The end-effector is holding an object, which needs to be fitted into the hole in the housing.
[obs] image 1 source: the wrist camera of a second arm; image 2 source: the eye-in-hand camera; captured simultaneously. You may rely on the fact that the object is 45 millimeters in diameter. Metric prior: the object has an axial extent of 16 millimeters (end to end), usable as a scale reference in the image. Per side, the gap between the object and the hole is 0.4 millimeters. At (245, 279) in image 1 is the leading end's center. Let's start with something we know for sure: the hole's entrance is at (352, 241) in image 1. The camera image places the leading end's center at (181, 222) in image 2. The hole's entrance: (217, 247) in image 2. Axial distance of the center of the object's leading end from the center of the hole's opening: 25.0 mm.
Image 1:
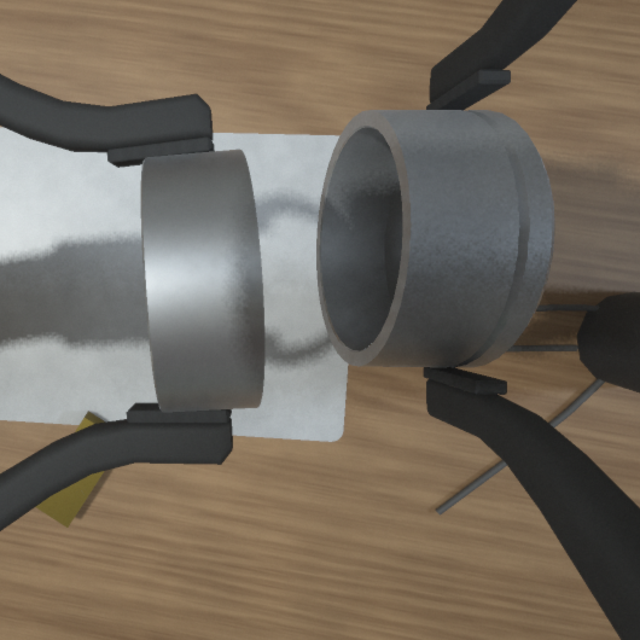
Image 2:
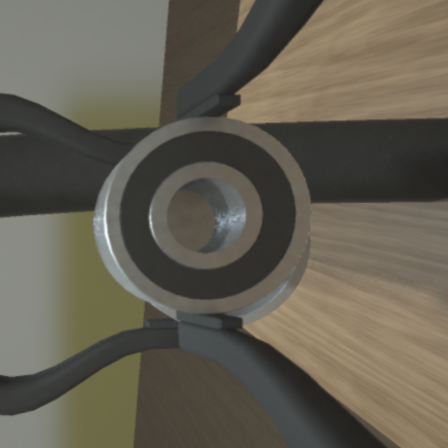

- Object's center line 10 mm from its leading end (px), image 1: (189, 283)
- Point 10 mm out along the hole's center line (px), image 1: (304, 240)
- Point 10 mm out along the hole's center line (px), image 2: (230, 248)
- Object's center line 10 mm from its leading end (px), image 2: (195, 218)
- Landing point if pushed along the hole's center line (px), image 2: (158, 223)
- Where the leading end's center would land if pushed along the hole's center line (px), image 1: (387, 280)
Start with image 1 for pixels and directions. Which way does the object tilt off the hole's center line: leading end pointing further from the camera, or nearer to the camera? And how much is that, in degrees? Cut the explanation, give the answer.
3° nearer
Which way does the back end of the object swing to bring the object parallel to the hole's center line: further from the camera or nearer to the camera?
Nearer
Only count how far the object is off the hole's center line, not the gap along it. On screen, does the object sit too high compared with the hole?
No
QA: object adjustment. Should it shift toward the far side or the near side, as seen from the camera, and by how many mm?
Far side, 17.9 mm
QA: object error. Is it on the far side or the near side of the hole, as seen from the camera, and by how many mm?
Near side, 17.9 mm
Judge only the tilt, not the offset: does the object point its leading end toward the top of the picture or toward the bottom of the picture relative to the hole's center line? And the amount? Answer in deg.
5° up
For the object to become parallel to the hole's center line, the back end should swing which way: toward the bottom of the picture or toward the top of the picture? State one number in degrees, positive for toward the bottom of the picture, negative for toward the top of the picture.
-5
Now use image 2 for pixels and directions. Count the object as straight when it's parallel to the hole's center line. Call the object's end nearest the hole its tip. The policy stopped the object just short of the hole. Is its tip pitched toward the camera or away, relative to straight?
Its tip is pitched toward the camera.
